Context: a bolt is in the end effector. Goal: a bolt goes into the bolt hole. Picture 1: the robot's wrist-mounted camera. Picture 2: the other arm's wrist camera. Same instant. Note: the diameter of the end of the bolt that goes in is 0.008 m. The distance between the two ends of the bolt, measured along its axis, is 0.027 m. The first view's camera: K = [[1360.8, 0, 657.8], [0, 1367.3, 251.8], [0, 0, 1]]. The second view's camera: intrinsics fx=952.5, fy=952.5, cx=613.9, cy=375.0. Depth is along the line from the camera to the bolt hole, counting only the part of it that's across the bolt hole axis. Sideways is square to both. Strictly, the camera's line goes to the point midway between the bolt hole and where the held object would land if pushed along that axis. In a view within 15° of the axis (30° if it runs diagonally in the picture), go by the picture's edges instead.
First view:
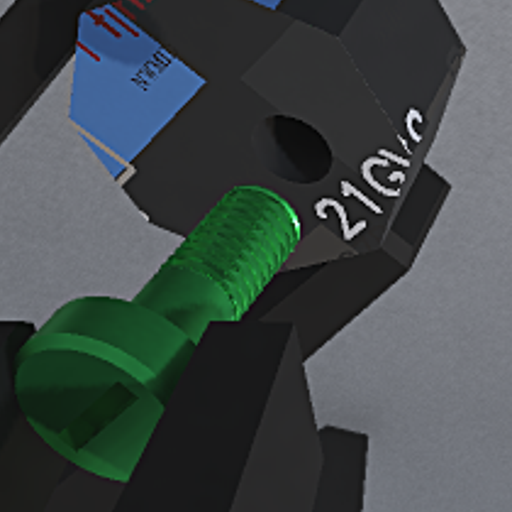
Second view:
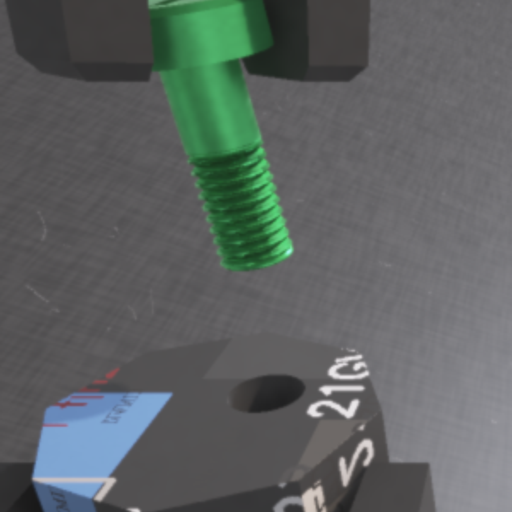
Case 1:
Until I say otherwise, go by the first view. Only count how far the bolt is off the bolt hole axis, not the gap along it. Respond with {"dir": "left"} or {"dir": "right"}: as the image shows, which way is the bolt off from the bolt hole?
{"dir": "right"}
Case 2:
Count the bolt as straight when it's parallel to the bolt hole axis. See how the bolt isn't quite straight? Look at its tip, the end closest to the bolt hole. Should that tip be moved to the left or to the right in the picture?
Left
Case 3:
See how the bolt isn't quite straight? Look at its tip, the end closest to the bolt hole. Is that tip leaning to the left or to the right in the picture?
Right
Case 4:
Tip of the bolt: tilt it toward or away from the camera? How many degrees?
Toward, 1.9°
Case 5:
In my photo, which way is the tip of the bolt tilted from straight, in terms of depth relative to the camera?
Away from the camera
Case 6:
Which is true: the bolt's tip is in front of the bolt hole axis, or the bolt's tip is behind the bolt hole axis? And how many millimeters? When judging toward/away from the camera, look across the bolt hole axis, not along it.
in front, 4.8 mm
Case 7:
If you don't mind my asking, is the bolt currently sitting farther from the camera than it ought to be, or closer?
closer
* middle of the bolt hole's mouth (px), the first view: (291, 150)
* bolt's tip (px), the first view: (262, 218)
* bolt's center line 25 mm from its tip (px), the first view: (114, 396)
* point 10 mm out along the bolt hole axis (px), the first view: (253, 211)
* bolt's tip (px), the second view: (258, 258)
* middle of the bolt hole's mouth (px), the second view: (266, 392)
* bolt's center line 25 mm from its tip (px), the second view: (186, 24)
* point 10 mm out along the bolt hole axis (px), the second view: (249, 314)
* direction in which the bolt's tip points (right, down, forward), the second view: [0.10, 0.87, 0.48]
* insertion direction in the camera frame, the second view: [0.00, 0.87, 0.50]
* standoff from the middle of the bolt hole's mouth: 14.6 mm
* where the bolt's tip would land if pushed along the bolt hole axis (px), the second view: (281, 371)
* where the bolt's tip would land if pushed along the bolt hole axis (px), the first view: (319, 126)
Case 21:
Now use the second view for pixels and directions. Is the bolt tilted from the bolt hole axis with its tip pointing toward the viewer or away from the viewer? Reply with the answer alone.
toward
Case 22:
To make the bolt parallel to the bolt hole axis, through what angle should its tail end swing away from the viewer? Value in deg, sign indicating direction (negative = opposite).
-3.0
